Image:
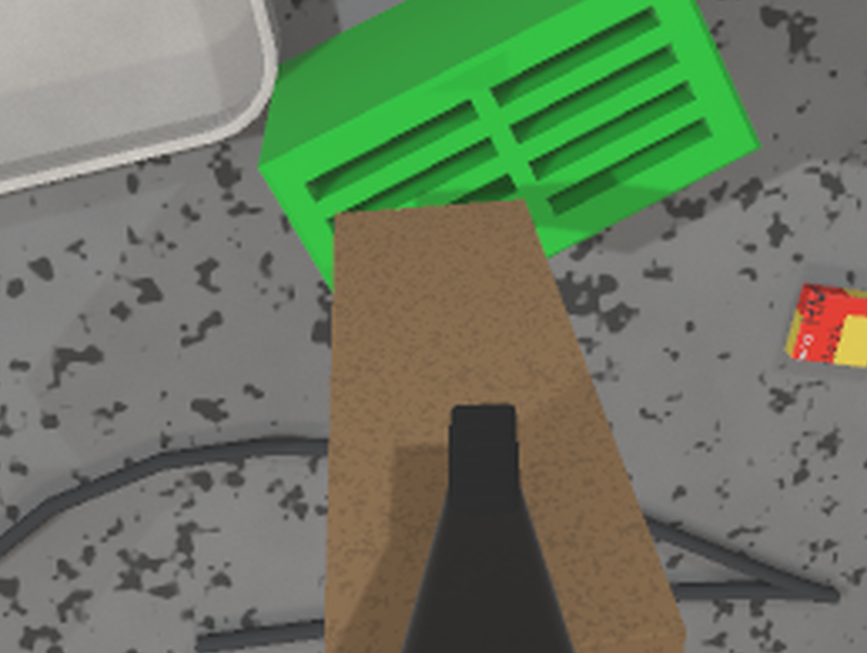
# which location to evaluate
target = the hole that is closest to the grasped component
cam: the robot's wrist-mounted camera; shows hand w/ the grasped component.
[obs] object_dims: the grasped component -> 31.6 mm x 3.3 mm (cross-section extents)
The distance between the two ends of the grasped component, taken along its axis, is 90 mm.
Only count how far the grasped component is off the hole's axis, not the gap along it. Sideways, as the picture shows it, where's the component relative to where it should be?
Too far right
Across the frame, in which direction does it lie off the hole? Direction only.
right
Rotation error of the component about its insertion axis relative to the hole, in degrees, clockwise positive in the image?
+25
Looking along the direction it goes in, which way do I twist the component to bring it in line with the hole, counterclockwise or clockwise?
Twist it 25° counterclockwise.
